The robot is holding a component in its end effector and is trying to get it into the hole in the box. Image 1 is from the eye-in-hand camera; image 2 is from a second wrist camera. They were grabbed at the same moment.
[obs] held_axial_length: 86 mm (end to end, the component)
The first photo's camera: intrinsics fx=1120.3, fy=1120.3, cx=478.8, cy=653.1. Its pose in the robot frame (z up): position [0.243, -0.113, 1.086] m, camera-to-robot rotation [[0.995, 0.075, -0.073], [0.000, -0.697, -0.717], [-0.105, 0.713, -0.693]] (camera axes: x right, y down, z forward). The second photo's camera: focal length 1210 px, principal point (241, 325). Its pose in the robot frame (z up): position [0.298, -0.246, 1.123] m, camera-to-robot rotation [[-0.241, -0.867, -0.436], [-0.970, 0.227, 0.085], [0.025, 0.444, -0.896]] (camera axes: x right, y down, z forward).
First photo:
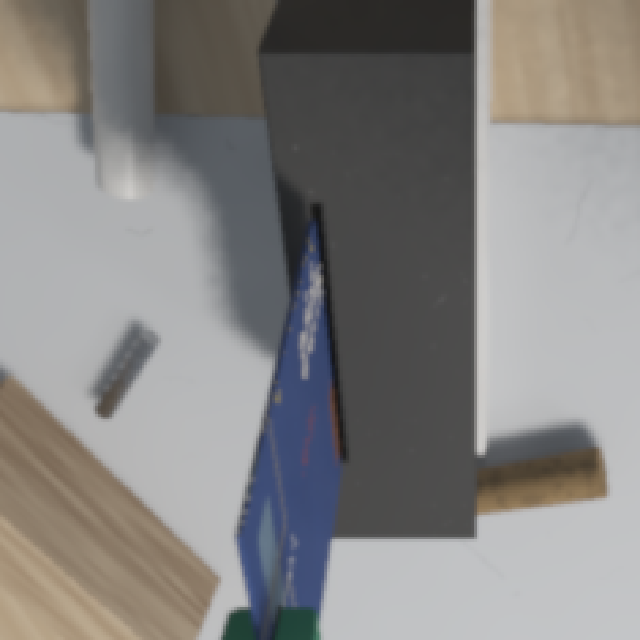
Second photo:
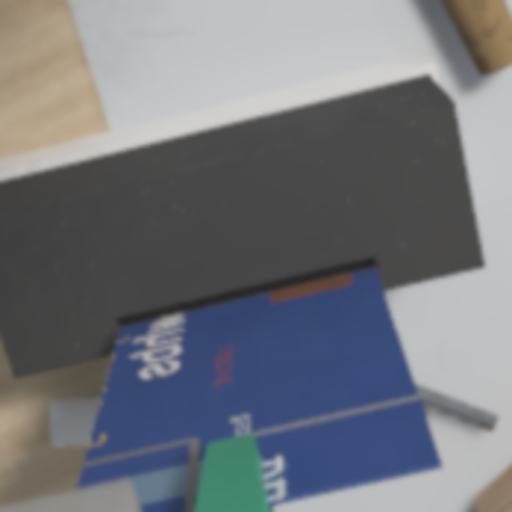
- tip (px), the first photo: (327, 355)
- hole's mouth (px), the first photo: (329, 343)
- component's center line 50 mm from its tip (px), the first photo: (297, 521)
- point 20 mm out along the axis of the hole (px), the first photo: (319, 401)
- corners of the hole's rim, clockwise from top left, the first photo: (309, 206), (320, 206), (346, 458), (337, 458)
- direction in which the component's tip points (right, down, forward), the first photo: [0.00, -0.72, 0.70]
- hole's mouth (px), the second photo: (245, 294)
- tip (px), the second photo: (247, 300)
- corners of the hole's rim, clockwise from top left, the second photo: (118, 320), (371, 259), (373, 268), (121, 328)
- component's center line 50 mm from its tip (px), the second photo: (248, 401)
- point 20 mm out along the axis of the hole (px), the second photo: (245, 328)
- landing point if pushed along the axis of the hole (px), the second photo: (247, 294)
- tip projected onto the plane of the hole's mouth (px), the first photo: (328, 345)
